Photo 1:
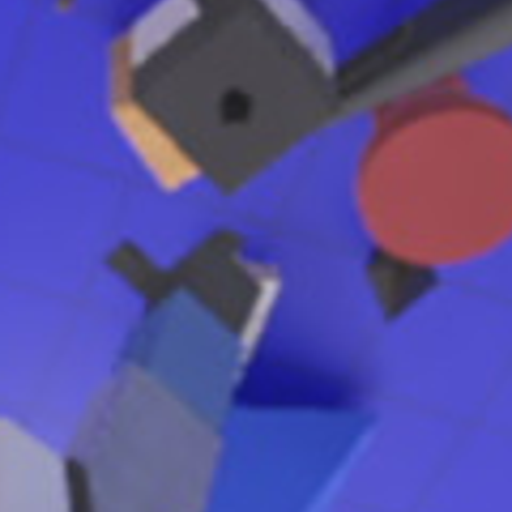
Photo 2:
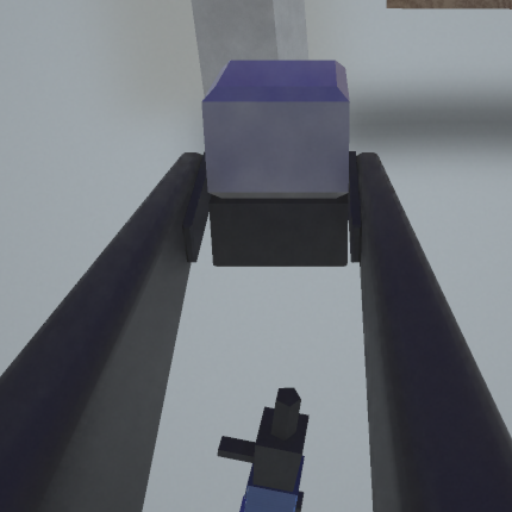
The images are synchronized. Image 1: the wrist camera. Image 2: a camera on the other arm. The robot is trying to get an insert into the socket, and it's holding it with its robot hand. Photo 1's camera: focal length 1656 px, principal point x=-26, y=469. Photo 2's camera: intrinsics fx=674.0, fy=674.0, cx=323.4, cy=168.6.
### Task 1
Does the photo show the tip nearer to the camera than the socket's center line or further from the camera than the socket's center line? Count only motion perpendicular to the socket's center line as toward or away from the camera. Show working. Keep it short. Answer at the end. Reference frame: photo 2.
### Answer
Photo 2: tip at x=288, y=396, socket at x=283, y=237
Photo 1: tip at x=224, y=242, socket at x=234, y=106
Let g be the gap along the axis, d the offset away from photo 2's camera, and s the offset to the right in photo 2
s ≈ 0.0 mm
In photo 2 it looks 25.6 mm out along the axis: 0.89 g - 0.46 d = 25.6
In photo 1 it looks -1.8 mm across the axis (right is positive): -0.84 d + 0.54 s = -1.8
Solving: g = 29.9 mm, d = 2.1 mm
Answer: Further
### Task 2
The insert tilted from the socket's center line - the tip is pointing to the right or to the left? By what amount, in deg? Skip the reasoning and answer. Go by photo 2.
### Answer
7 degrees right
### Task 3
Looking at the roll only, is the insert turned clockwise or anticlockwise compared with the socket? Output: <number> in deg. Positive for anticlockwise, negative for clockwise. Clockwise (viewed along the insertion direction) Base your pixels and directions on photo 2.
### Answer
+7
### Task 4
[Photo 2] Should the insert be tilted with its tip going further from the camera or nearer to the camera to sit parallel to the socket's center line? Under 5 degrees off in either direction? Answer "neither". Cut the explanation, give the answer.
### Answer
Further
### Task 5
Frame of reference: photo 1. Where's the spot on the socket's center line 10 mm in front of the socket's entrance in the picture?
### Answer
x=236, y=144
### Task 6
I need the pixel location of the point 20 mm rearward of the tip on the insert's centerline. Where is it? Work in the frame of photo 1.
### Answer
x=184, y=345
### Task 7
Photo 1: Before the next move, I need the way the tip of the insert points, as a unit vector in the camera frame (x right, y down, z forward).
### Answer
[0.30, -0.59, 0.75]
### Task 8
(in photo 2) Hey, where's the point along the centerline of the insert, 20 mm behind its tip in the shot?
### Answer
x=276, y=472
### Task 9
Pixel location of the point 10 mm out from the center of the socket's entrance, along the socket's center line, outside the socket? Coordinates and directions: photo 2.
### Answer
x=285, y=297
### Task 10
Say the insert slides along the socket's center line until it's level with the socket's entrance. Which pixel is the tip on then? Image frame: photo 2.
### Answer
x=283, y=230
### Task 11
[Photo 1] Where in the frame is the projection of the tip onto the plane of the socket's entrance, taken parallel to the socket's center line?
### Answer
x=219, y=117
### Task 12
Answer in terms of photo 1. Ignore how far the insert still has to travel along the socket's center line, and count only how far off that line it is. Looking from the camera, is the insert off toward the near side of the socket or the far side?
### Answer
Far side
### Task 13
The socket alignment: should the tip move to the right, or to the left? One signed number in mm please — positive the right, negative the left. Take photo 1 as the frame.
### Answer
+1.8
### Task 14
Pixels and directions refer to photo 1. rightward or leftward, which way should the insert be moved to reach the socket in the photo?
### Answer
rightward
